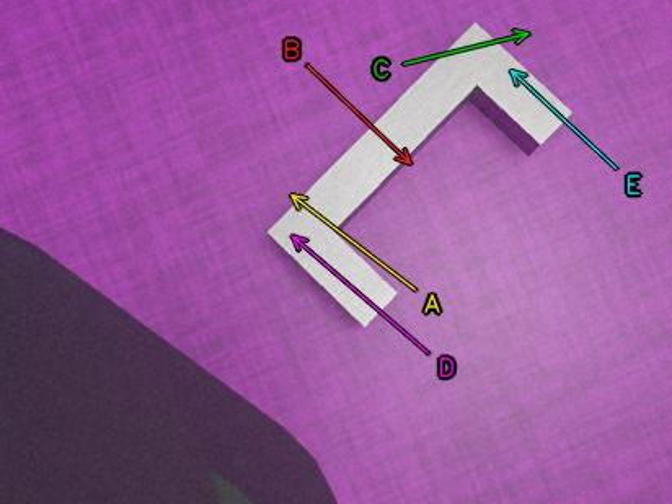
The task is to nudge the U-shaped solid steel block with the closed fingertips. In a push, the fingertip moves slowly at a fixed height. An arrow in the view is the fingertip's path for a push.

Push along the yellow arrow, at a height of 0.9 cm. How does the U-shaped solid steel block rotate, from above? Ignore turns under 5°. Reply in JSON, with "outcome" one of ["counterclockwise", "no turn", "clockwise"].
{"outcome": "clockwise"}

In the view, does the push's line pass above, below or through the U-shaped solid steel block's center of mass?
Below it

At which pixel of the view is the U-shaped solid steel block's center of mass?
[405, 164]

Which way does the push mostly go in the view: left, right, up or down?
left

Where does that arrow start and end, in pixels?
From [415, 289] to [292, 195]
